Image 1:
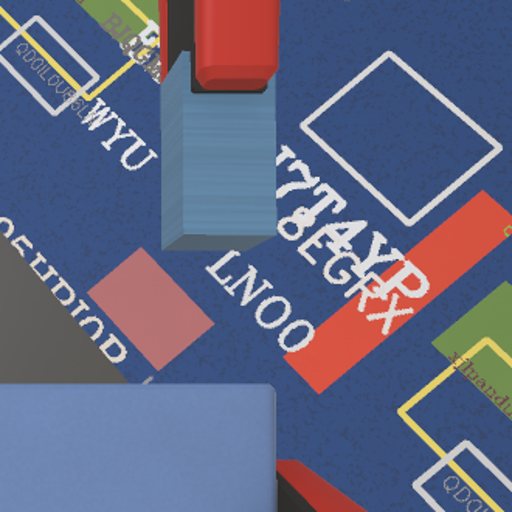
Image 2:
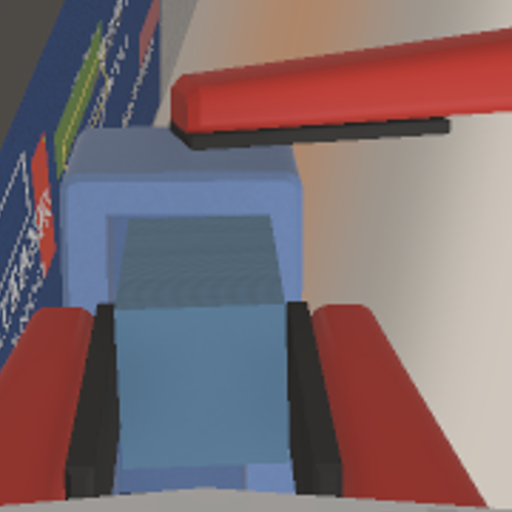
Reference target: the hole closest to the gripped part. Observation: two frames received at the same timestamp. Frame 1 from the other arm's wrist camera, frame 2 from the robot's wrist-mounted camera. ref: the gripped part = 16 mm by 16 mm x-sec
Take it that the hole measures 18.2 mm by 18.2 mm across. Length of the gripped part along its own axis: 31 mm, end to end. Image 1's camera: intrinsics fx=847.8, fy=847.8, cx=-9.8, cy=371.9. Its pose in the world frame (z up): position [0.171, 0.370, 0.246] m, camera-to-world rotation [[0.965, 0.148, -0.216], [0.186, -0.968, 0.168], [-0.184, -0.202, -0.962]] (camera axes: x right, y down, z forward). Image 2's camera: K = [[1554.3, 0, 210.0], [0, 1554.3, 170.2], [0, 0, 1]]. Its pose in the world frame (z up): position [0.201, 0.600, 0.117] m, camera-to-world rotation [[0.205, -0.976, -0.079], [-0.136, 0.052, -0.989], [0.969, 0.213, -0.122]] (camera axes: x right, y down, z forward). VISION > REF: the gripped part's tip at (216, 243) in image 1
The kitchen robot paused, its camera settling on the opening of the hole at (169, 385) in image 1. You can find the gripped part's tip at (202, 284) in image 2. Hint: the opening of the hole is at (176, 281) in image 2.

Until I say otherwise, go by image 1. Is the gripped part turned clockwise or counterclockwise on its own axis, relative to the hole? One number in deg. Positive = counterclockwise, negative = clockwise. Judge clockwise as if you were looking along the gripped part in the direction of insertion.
+1.8
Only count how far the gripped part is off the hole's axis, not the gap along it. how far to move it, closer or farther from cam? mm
farther, 1 mm
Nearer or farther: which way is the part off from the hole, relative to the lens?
Nearer
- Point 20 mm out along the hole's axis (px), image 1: (169, 275)
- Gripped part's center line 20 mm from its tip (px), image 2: (202, 345)
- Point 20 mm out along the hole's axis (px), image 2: (174, 333)
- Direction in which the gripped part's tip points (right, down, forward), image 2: [-0.01, -0.24, 0.97]
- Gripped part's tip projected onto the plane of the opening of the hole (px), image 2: (201, 224)
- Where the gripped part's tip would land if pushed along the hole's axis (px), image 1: (217, 384)
